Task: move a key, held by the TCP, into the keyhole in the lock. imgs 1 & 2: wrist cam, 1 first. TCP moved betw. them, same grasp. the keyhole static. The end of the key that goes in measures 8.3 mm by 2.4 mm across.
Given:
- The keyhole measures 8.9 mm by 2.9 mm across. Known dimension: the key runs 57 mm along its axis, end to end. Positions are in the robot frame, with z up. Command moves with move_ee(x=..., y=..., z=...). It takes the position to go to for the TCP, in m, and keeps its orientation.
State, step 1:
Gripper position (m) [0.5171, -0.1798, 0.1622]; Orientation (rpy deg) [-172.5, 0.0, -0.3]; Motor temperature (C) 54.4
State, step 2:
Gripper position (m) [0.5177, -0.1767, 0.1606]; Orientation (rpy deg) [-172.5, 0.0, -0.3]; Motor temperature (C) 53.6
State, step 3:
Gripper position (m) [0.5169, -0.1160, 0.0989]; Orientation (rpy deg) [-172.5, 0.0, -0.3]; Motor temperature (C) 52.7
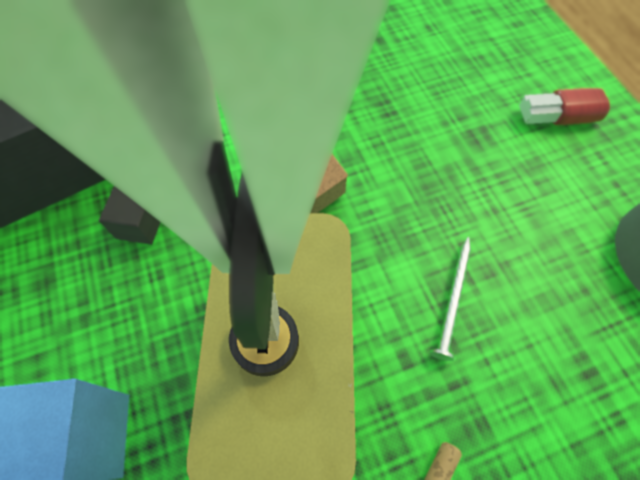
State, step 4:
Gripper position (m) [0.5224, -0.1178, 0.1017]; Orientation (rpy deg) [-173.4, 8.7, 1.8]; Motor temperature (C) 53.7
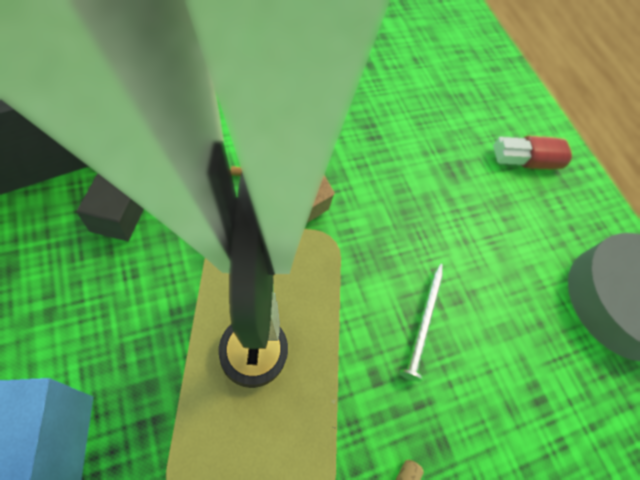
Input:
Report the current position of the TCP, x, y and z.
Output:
[0.5224, -0.1178, 0.1017]

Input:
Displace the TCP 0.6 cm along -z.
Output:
move_ee(x=0.5224, y=-0.1178, z=0.0957)

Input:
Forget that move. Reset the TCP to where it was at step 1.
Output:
move_ee(x=0.5171, y=-0.1798, z=0.1622)
